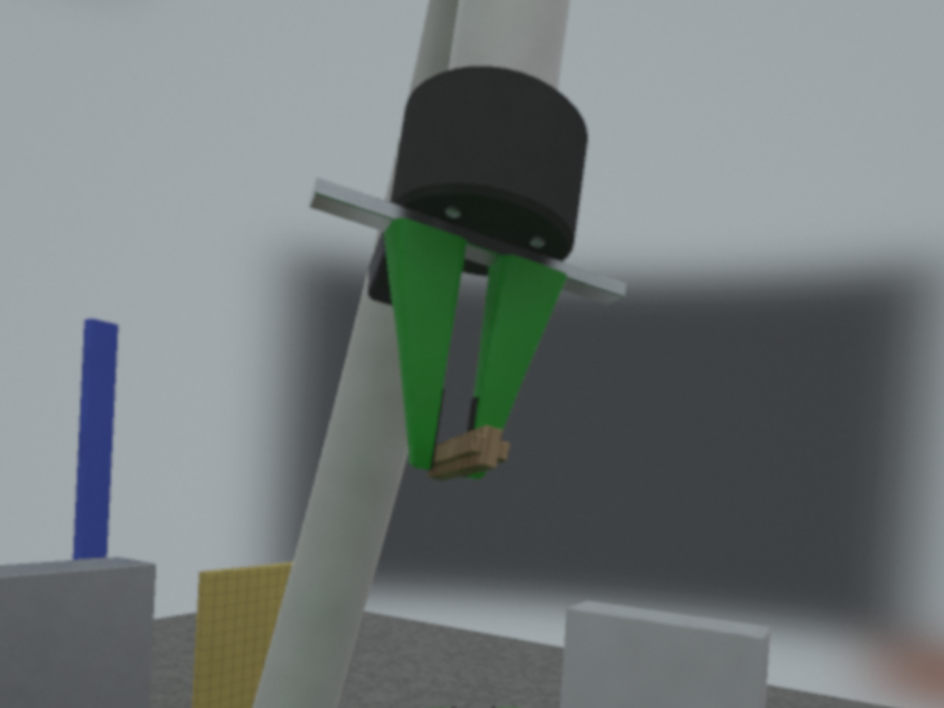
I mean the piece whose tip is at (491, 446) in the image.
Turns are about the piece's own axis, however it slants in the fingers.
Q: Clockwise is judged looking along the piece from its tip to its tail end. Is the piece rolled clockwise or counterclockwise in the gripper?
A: Clockwise
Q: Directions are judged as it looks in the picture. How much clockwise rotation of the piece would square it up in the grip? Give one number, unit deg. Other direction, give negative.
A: -5
